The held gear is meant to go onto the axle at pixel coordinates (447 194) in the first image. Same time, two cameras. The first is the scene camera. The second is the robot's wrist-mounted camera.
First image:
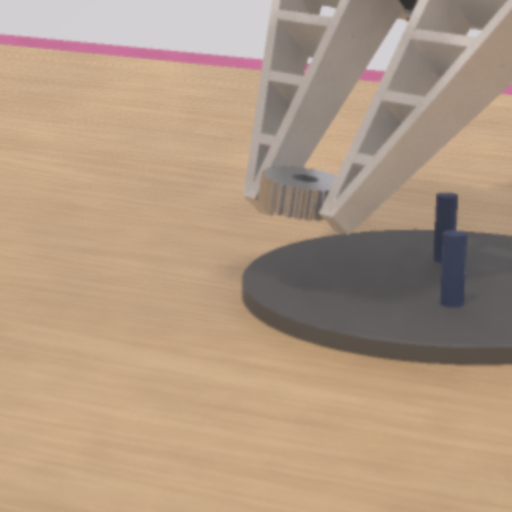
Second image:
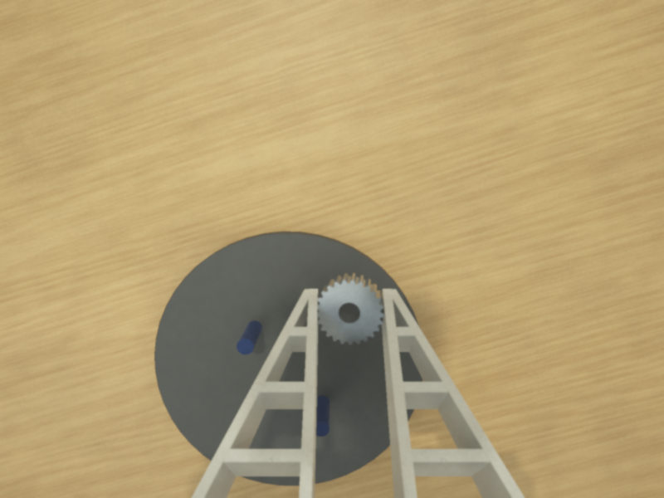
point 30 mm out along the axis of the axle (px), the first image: x=453, y=73
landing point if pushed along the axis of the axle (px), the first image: x=300, y=217

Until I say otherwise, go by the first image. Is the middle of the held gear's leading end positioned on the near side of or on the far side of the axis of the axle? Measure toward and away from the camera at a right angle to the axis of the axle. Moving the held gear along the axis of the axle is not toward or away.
near side
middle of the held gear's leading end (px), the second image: x=350, y=304

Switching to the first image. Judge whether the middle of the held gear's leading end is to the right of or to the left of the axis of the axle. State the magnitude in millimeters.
left, 34.8 mm

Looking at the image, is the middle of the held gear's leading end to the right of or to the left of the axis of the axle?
left
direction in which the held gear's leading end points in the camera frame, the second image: [0.11, -0.22, 0.97]
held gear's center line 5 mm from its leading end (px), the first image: x=303, y=187
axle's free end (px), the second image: x=321, y=429

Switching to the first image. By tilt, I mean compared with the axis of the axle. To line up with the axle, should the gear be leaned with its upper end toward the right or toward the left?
Its upper end should be leaned toward the left.
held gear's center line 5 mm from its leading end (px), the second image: x=349, y=310
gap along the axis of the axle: 2.3 mm
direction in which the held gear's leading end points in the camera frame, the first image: [-0.14, 0.93, 0.34]
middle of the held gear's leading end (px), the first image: x=300, y=207
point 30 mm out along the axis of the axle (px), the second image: x=318, y=497
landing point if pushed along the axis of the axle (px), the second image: x=350, y=302

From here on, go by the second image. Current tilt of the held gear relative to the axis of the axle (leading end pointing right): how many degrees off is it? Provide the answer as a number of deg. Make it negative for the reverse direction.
6
